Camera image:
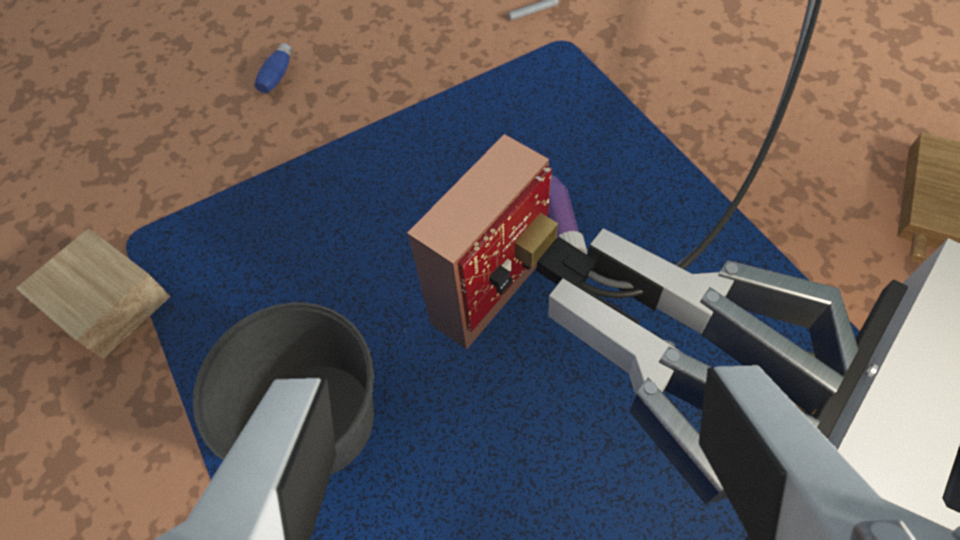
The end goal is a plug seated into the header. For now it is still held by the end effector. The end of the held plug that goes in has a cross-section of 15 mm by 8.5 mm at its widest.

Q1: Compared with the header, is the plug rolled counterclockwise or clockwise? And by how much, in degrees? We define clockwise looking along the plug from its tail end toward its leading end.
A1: Counterclockwise, 1°

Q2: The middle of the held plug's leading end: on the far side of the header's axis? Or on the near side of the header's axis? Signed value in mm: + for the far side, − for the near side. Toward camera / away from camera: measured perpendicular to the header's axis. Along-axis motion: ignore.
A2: 7

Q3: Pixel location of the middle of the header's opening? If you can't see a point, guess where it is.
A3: (544,245)

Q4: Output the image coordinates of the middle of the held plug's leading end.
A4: (546,253)

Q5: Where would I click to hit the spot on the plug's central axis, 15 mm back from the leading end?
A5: (576,273)

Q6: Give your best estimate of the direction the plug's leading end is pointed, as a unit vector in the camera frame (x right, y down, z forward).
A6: [-0.79, -0.55, 0.27]

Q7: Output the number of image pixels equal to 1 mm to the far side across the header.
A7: 0.7

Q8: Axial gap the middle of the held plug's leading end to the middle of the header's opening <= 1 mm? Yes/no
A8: Yes

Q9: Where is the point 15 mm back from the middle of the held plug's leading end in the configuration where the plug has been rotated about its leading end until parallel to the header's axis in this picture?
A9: (577,271)

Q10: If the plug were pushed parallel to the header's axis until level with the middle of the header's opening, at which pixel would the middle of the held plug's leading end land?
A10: (545,252)

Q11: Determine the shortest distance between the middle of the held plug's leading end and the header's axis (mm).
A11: 7 mm
